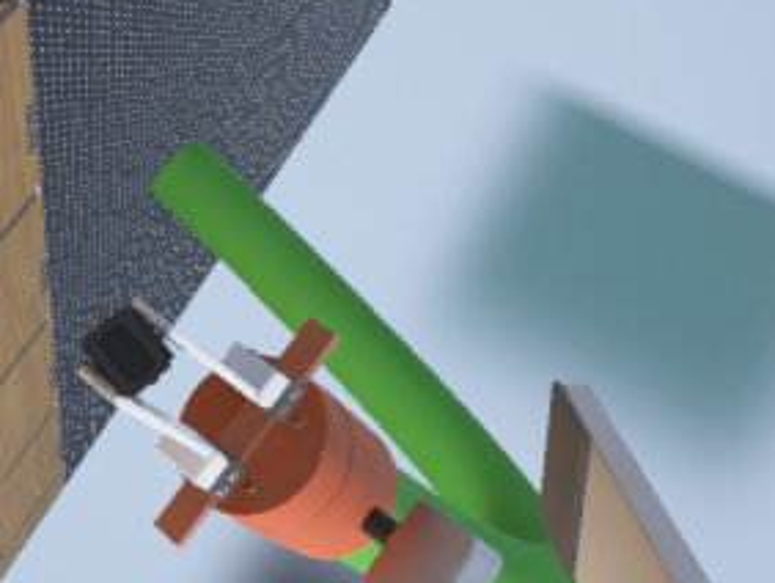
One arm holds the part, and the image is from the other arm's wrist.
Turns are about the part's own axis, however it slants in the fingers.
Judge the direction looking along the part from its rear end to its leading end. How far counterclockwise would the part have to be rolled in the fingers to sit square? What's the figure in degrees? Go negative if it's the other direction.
-12.8
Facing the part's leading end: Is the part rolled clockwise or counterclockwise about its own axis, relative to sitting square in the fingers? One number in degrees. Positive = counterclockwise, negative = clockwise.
-12.8
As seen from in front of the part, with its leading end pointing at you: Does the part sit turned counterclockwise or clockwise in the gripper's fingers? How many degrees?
12.8° clockwise
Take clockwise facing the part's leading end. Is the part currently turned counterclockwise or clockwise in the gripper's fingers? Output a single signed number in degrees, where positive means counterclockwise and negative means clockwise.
-12.8
